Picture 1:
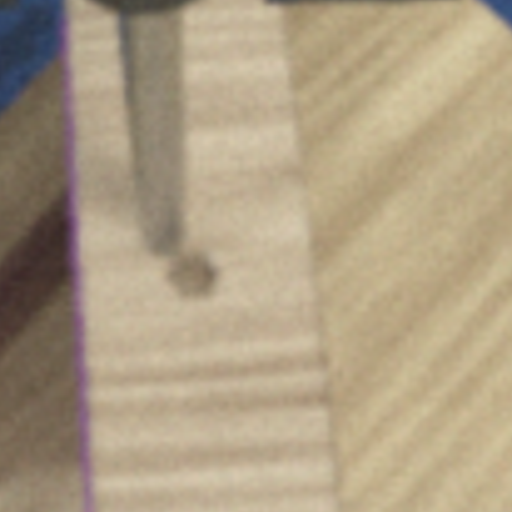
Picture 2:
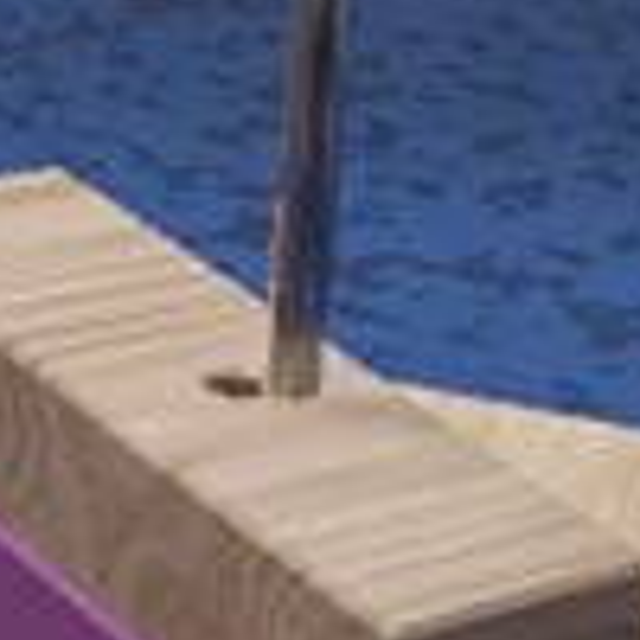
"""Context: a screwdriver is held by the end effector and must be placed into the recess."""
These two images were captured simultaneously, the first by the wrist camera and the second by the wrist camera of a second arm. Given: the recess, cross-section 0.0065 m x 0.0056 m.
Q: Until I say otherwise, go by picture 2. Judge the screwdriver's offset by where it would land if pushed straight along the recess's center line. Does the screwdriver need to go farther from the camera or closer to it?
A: Farther from the camera, by 1 mm.
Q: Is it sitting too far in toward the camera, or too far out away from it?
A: Too far in toward the camera
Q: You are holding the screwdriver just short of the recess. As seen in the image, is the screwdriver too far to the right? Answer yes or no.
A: Yes
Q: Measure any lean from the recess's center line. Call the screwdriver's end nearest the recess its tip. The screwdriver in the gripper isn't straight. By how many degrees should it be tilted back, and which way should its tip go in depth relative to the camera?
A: 4°, tip away from the camera
